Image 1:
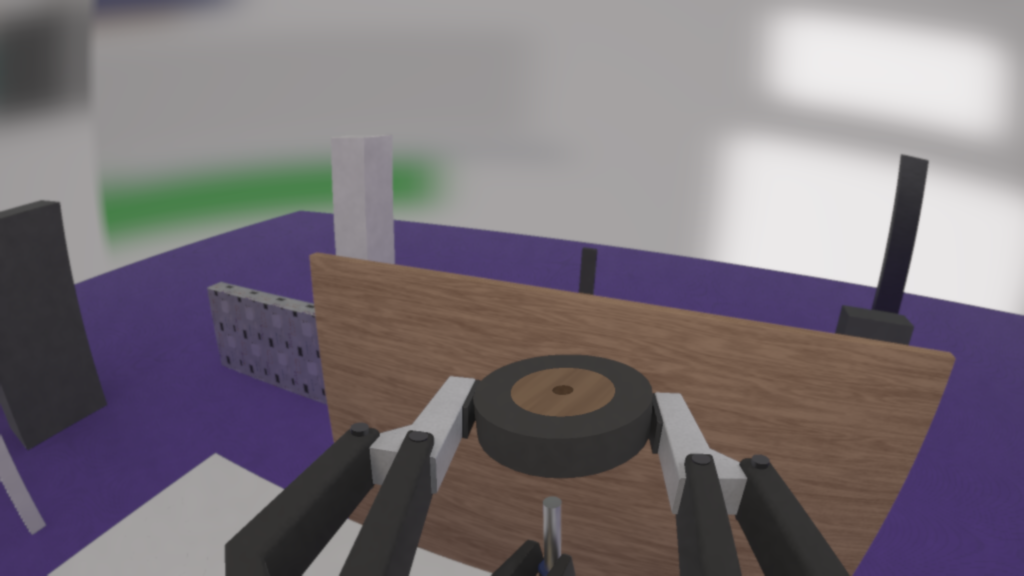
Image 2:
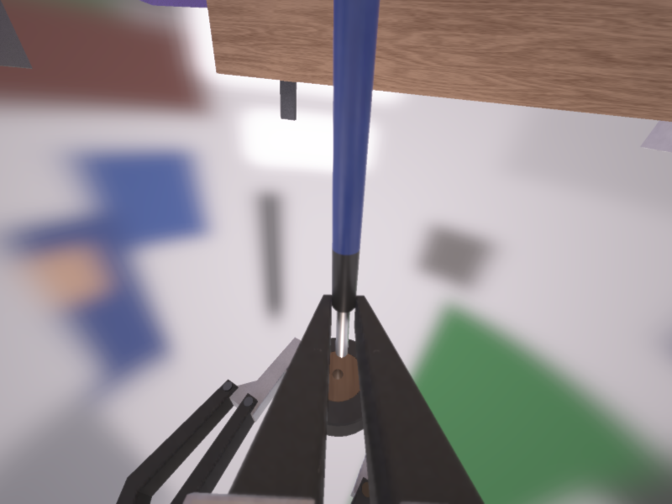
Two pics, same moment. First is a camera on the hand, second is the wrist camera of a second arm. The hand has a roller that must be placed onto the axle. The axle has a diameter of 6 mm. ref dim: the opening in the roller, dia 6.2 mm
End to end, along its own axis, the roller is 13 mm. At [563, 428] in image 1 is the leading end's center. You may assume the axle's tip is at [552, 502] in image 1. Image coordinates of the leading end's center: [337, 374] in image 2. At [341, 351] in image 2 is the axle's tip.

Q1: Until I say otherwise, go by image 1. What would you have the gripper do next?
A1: Shift the roller 0.0036 m to the left and 0.0032 m toward the viewer. Then slide it straight on.
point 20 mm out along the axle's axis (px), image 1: [551, 453]
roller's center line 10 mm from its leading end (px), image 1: [563, 399]
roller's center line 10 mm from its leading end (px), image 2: [337, 383]
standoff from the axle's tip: 0.0271 m
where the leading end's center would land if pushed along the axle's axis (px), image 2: [338, 343]
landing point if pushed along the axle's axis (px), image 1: [563, 495]

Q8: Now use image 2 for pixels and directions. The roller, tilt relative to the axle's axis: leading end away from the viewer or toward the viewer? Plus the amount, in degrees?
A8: toward, 1 deg
